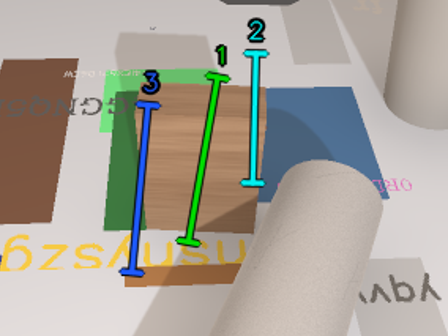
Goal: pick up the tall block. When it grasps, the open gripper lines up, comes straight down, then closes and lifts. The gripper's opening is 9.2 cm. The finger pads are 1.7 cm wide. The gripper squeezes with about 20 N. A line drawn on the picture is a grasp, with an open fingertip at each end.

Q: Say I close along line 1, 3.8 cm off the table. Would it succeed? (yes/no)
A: yes
